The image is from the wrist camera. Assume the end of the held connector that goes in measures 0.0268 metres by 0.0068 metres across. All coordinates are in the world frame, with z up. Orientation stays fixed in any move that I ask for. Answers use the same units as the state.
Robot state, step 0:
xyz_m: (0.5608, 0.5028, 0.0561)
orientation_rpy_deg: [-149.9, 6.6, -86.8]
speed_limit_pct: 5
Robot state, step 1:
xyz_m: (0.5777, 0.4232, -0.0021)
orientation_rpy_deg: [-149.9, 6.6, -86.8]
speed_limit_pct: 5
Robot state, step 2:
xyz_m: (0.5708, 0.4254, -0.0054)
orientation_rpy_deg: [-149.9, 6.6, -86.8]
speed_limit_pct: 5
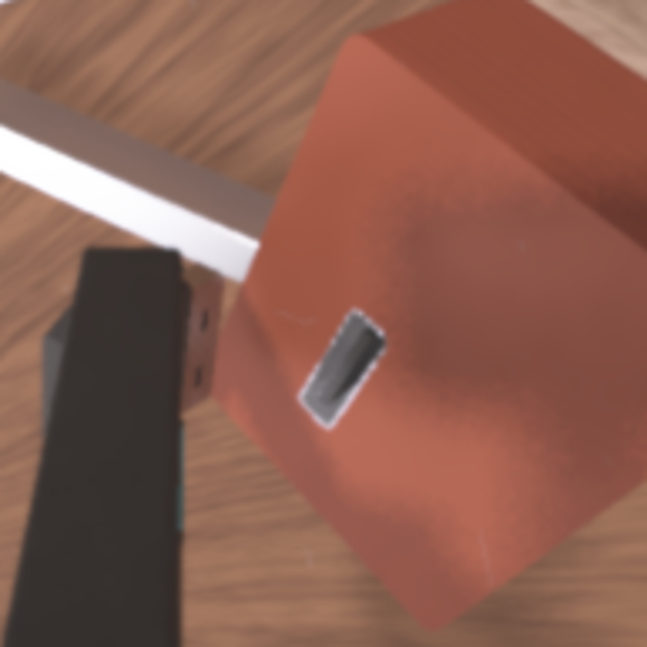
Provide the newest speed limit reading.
5%
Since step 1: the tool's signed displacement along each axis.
(-0.0069, 0.0022, -0.0033)
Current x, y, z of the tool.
(0.5708, 0.4254, -0.0054)
